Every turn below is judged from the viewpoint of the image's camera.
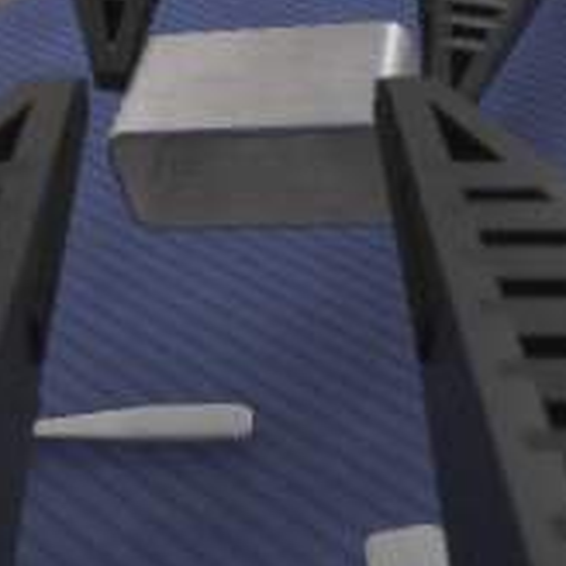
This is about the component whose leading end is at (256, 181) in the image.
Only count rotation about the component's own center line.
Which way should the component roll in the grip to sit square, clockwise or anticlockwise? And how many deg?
clockwise, 17.0°
